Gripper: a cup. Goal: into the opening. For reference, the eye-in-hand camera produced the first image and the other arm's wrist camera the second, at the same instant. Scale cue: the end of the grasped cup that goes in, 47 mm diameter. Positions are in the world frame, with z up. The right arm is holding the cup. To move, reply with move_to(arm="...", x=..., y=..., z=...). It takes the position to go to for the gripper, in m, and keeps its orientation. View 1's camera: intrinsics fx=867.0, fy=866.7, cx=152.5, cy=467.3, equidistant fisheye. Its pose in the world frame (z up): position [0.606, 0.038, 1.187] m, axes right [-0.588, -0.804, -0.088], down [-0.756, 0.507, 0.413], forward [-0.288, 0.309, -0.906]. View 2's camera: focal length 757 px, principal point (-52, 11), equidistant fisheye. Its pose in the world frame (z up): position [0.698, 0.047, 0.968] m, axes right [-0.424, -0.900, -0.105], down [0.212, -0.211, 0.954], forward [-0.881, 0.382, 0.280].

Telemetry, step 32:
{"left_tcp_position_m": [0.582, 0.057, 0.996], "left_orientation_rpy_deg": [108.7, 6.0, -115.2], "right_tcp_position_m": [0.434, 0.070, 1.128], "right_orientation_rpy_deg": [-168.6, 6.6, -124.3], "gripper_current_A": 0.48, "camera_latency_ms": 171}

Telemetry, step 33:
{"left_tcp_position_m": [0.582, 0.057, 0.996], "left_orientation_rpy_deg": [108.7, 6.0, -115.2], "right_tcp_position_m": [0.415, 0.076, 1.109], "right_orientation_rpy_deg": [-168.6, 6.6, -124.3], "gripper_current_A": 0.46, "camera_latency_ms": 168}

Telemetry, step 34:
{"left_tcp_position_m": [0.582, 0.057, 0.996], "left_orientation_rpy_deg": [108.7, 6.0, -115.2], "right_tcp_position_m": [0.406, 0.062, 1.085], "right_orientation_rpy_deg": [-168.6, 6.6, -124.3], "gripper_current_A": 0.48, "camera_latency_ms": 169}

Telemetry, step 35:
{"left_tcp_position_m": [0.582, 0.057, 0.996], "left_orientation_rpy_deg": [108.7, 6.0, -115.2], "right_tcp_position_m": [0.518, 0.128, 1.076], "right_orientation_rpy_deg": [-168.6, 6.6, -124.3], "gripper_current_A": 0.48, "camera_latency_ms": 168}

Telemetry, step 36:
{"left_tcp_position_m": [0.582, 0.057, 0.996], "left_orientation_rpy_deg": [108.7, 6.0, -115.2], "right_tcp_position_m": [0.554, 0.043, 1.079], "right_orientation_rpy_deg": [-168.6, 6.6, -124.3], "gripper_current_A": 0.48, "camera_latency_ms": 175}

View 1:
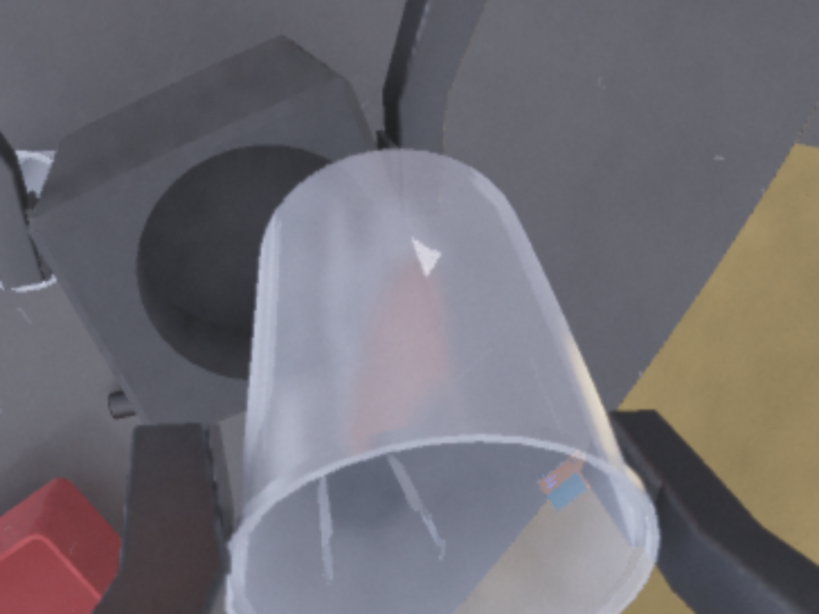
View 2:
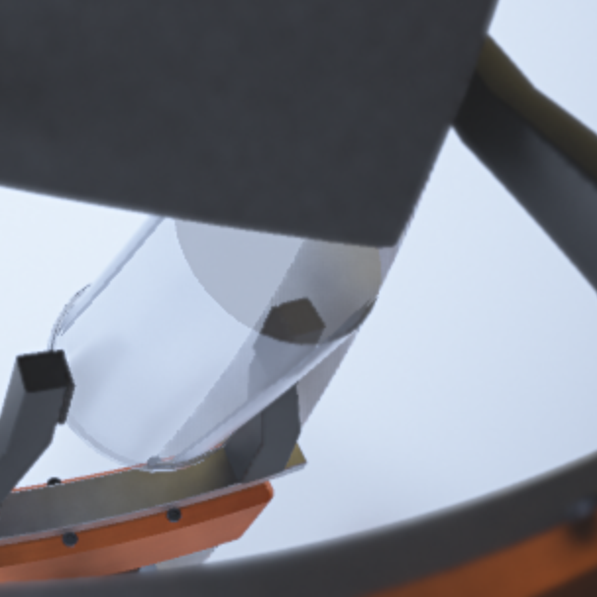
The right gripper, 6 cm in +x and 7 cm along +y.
move_to(arm="right", x=0.614, y=0.113, z=1.079)
